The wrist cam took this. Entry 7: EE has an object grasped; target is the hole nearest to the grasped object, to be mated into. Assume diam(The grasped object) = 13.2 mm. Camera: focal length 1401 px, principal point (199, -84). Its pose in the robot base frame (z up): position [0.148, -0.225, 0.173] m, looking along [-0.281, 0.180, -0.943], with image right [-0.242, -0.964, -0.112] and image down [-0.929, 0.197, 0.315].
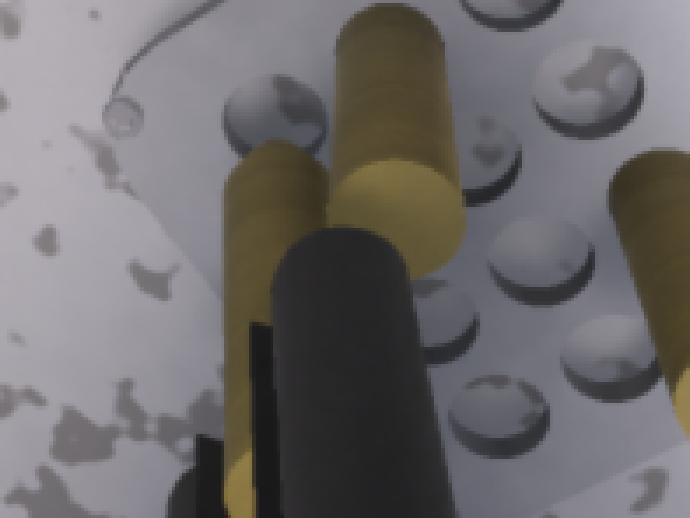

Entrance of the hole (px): (274, 122)
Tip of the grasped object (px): (276, 159)
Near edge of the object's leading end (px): (279, 137)
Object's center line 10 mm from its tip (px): (280, 207)
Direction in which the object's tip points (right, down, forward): [0.01, -0.39, 0.92]
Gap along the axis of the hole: 9.2 mm
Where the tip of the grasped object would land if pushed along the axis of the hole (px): (281, 124)
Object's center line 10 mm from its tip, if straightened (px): (271, 201)

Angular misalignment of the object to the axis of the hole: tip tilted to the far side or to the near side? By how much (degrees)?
Near side, 4 deg

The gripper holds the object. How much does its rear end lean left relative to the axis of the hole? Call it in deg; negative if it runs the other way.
-6

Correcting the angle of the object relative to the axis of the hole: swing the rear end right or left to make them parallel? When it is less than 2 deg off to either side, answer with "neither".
Left

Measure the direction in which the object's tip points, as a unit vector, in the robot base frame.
[0.10, 0.08, -0.99]

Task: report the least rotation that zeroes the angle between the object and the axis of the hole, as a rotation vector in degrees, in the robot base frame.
[-5, 6, 0]

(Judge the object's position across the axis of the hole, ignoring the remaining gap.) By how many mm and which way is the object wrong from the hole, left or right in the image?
0.8 mm right

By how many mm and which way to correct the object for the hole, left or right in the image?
0.8 mm left
